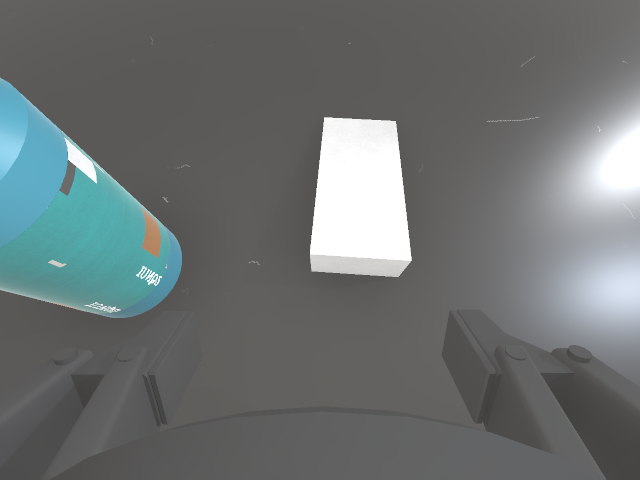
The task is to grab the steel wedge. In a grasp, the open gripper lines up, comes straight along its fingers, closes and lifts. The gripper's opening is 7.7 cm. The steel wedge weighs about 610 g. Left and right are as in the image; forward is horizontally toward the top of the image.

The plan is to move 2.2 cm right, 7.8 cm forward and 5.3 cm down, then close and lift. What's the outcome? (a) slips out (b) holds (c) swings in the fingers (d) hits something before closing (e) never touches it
b

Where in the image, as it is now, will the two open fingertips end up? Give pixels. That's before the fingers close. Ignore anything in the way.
(292, 199) and (431, 198)
